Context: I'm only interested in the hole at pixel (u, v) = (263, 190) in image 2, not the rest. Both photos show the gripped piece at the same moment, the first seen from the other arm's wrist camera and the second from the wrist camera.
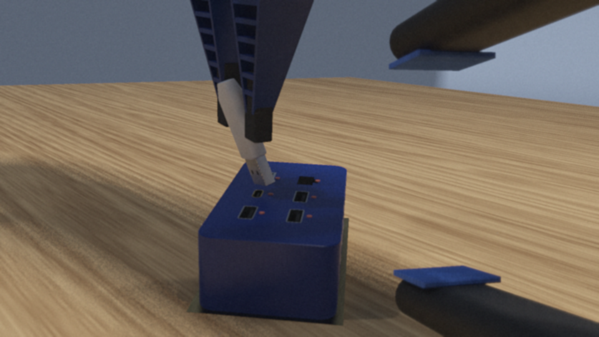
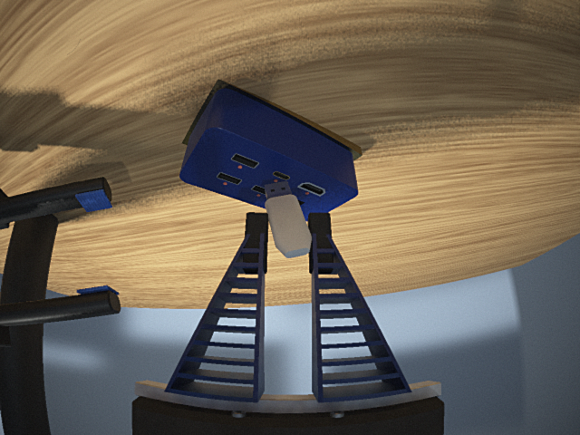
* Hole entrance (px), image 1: (301, 196)
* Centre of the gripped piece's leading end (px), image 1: (264, 183)
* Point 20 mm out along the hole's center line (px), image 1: (302, 149)
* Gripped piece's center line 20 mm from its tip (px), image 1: (247, 137)
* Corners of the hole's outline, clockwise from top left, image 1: (296, 191), (308, 192), (305, 202), (293, 201)
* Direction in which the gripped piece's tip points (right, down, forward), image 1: [0.33, 0.91, 0.23]
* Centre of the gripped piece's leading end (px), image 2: (276, 186)
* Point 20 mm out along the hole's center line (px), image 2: (261, 223)
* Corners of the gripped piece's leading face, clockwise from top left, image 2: (263, 184), (287, 180), (287, 187), (264, 191)
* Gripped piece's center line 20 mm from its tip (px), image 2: (284, 212)
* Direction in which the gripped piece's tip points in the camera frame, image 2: [-0.23, -0.70, 0.68]
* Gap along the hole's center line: 5 mm
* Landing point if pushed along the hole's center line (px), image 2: (276, 177)
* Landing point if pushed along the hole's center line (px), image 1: (264, 195)

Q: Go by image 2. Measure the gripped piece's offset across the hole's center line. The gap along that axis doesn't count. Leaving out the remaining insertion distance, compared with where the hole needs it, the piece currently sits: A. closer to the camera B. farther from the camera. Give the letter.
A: A

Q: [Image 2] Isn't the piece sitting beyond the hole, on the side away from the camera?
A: No

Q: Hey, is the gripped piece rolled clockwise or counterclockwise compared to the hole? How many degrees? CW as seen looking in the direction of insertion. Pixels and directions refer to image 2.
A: 36° counterclockwise

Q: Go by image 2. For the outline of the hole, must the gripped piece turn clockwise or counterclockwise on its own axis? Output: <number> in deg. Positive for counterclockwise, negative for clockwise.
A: -36

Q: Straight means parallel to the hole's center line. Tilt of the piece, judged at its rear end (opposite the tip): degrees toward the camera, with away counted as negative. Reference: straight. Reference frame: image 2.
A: 19°

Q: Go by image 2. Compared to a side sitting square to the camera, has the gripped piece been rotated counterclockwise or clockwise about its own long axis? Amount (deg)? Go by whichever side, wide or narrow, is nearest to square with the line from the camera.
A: 10° clockwise
